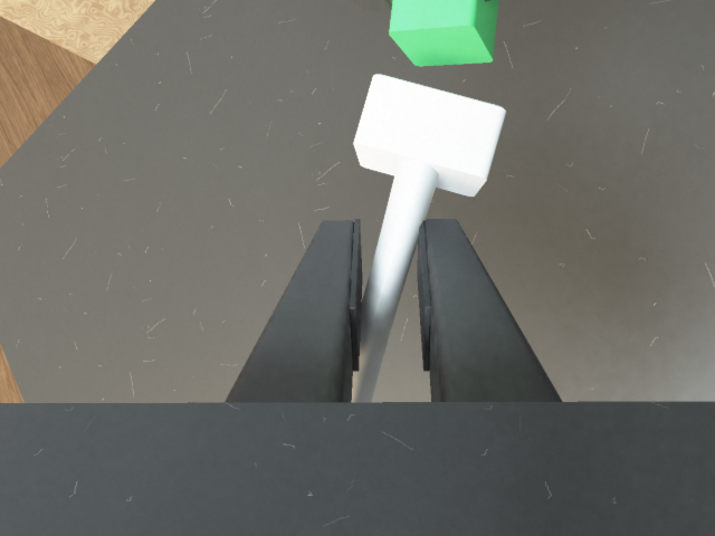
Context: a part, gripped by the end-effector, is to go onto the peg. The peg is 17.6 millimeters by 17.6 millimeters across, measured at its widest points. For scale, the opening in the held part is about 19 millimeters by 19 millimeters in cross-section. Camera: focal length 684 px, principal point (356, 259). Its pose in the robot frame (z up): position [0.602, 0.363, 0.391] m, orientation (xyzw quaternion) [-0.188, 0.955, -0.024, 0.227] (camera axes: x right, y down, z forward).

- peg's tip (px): (442, 47)
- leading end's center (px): (436, 108)
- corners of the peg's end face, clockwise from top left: (387, 31), (473, 24), (494, 62), (416, 66)
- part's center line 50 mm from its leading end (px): (372, 329)
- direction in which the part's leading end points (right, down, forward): [0.28, -0.96, 0.02]
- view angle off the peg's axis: 66°
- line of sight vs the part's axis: 75°
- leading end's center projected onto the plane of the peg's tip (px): (441, 64)
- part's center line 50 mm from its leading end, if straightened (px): (411, 337)
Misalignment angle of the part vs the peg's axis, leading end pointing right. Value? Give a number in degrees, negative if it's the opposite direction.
10
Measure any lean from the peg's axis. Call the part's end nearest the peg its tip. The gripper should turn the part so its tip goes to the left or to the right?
So the tip goes to the left.
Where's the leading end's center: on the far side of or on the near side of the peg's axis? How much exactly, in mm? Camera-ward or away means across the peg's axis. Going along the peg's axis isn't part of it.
far side, 8.8 mm
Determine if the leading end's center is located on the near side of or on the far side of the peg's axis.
far side
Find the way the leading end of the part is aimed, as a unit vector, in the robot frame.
[0.11, -0.99, -0.02]
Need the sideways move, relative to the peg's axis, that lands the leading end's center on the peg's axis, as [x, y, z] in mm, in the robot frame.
[-2.8, -0.9, 8.3]
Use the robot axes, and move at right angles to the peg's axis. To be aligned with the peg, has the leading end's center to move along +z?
yes
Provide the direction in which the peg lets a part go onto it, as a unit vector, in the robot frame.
[0.29, -0.96, -0.01]
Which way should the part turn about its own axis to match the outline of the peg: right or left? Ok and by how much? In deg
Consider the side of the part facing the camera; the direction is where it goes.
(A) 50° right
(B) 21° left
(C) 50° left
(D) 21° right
B
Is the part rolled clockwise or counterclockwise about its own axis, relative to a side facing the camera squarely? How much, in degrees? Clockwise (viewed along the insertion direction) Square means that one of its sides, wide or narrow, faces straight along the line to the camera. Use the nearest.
counterclockwise, 1°
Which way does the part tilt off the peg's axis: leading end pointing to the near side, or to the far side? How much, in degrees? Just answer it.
near side, 3°
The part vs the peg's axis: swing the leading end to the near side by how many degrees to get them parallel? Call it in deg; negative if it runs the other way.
-3
